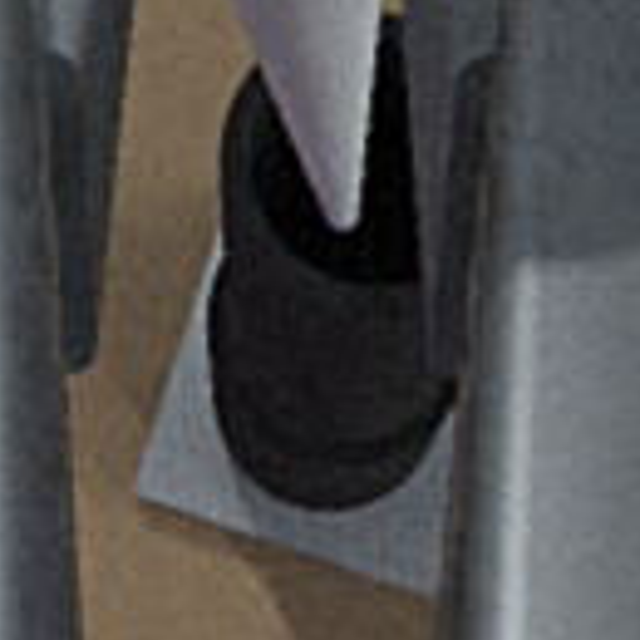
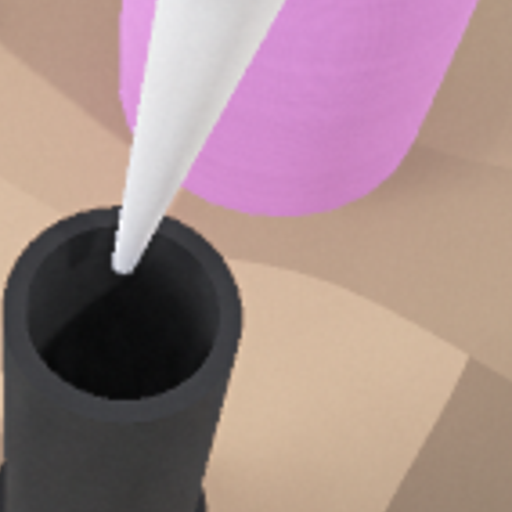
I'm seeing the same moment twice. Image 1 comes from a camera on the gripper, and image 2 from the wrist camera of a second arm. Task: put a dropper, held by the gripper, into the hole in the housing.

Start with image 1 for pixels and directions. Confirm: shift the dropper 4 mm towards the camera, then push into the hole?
Not yet. That move goes the wrong way. Tilt the dropper's upper end 6° right and 2° towards the camera, pivoting on its tip. Shift the dropper 4 mm away from the camera. Then push it straight in.
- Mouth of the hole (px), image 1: (374, 158)
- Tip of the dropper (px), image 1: (341, 214)
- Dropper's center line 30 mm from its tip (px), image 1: (315, 40)
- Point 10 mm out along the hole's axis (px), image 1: (383, 113)
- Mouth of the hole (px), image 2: (122, 310)
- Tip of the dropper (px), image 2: (123, 263)
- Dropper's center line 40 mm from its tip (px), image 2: (215, 5)
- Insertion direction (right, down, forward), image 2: [-0.03, 0.54, 0.84]
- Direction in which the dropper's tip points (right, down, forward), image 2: [-0.14, 0.53, 0.84]
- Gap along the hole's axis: 0 mm
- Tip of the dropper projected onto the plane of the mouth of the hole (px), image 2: (123, 264)
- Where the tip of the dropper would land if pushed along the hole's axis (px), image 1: (341, 215)
